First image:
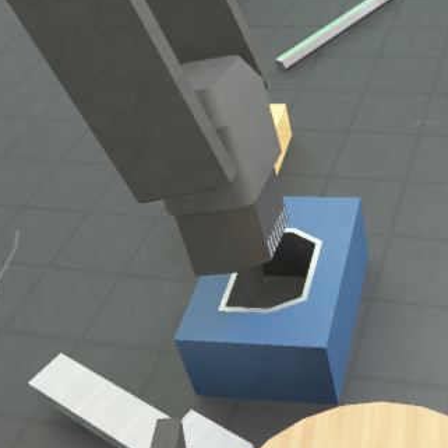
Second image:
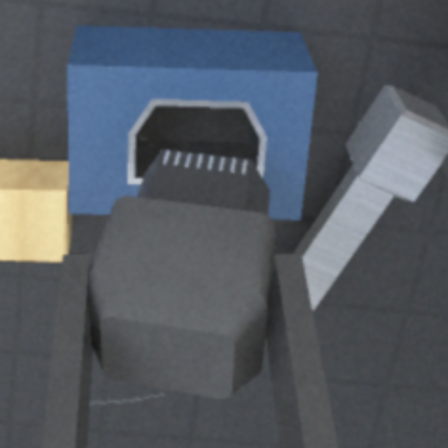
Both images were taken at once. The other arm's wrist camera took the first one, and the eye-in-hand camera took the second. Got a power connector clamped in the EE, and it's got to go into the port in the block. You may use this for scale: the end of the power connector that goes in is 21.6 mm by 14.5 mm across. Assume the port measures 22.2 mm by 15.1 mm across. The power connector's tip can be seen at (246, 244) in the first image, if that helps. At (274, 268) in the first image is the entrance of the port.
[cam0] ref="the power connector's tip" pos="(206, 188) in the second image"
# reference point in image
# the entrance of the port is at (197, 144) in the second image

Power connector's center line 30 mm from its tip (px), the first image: (204, 105)
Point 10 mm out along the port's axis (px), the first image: (265, 232)
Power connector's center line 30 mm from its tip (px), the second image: (174, 324)
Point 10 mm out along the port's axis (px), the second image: (200, 174)
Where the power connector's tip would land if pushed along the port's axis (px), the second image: (203, 163)
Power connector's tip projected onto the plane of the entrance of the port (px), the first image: (254, 272)
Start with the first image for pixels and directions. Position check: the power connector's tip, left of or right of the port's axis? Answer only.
Left
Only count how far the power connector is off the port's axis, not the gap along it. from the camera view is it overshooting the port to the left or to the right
to the left
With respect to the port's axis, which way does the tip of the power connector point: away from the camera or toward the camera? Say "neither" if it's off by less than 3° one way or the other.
Toward
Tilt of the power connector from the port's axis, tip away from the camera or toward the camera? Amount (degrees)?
Toward, 13.4°
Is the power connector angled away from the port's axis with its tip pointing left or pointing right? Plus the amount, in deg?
Right, 1.3°
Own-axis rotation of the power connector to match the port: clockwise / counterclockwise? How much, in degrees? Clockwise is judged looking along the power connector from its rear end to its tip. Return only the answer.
Clockwise, 1.9°
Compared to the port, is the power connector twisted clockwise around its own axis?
No
